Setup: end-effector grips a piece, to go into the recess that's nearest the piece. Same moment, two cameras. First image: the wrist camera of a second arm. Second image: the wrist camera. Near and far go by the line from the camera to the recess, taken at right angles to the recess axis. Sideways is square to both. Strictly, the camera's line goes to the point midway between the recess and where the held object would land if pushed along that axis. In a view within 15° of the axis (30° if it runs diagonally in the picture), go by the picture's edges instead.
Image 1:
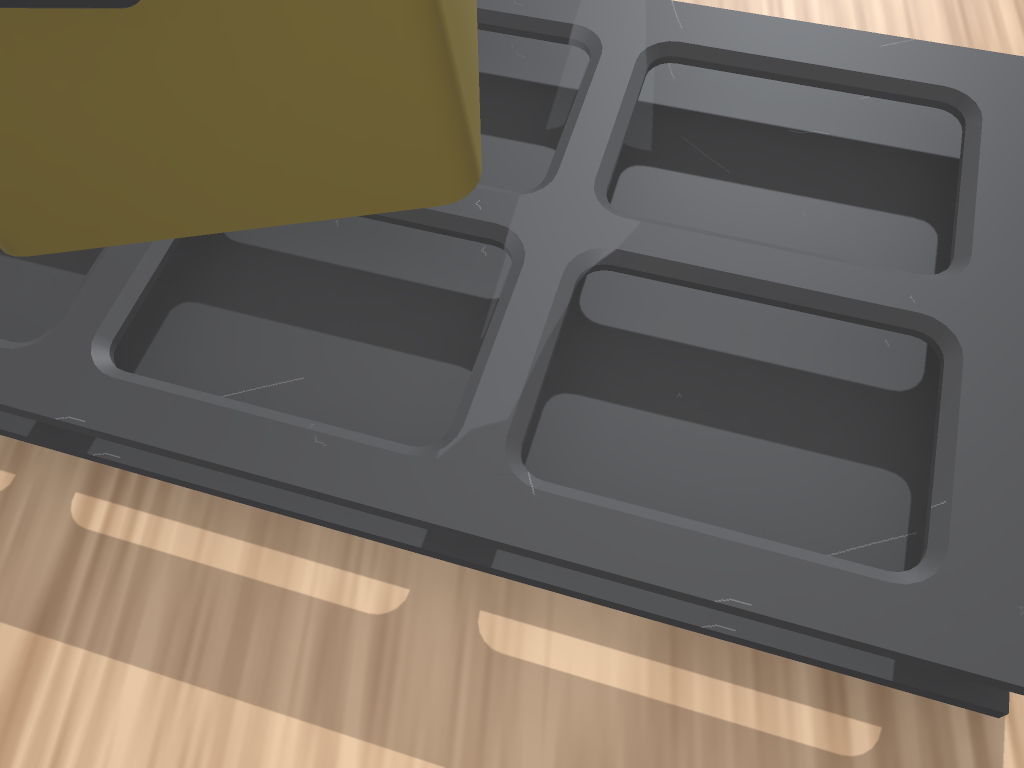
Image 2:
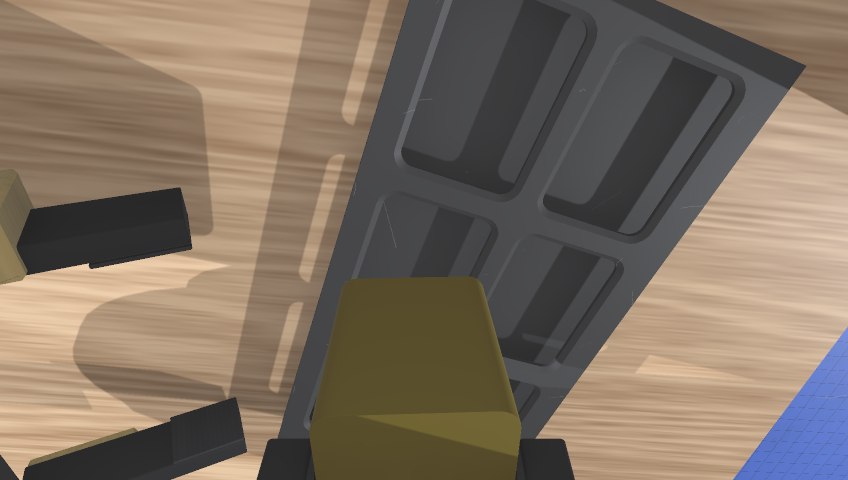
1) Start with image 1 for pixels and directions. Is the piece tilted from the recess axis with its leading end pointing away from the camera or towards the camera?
Towards
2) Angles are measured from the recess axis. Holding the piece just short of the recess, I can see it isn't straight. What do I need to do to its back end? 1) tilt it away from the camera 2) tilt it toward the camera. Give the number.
2
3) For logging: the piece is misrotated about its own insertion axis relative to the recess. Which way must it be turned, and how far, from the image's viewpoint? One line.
clockwise 19 degrees
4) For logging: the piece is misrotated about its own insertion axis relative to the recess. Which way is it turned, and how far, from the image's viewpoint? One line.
counterclockwise 19 degrees
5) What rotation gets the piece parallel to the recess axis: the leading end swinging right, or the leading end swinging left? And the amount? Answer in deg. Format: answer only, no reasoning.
4° left
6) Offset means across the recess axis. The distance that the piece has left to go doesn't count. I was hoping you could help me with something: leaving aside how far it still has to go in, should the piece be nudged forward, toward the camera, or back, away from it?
back
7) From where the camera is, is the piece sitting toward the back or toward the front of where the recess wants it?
front
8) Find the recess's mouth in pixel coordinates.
(312, 297)
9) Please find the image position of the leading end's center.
(248, 107)
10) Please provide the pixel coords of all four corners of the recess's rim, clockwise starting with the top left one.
(207, 172), (519, 239), (439, 449), (93, 358)
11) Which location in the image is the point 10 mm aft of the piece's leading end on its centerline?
(211, 33)
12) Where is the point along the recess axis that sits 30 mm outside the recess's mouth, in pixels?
(252, 151)
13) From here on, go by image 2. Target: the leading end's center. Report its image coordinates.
(413, 359)
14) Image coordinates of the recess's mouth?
(415, 275)
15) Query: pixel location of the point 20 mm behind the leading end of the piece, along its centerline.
(414, 415)
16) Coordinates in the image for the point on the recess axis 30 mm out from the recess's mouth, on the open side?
(415, 336)
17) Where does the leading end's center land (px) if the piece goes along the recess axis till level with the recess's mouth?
(413, 279)
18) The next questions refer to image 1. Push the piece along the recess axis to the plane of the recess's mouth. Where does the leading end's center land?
(324, 300)
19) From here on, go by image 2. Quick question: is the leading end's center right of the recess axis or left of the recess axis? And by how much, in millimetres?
1 mm left
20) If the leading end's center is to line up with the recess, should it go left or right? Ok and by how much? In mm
1 mm right
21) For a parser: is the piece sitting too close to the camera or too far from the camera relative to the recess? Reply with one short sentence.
It is too far from the camera.
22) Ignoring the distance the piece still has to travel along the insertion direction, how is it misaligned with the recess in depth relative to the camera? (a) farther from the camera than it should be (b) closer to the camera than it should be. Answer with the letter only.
a
